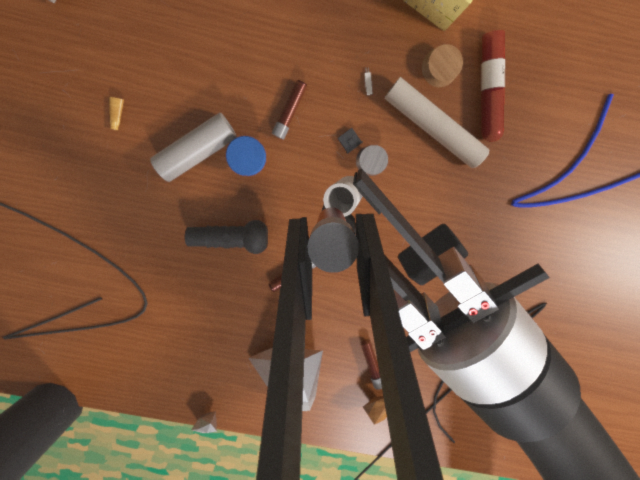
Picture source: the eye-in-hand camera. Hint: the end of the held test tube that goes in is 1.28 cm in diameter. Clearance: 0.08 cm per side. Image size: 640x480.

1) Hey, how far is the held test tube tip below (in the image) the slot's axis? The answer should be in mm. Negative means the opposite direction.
6

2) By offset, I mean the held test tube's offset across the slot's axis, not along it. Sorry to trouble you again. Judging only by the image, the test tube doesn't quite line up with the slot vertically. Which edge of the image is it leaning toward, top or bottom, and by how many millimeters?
Bottom, 6 mm

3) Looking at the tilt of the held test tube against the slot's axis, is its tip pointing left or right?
left

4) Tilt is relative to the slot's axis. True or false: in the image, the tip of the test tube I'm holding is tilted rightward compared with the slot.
False

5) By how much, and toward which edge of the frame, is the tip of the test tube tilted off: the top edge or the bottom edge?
6° toward the bottom edge

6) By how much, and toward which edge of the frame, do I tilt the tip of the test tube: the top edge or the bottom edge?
6° toward the top edge
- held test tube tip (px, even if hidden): [331, 220]
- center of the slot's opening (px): [340, 200]
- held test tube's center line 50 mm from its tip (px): [332, 239]
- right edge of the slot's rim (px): [353, 200]
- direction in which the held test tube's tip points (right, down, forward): [0.02, -0.18, 0.98]
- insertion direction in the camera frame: [0.21, -0.27, 0.94]

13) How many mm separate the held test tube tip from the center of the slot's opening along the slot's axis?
Hard to tell from nearly end-on: probably 18 to 38 mm. A look from the side would settle it.
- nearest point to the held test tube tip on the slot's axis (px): [332, 208]
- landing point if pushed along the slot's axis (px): [338, 211]
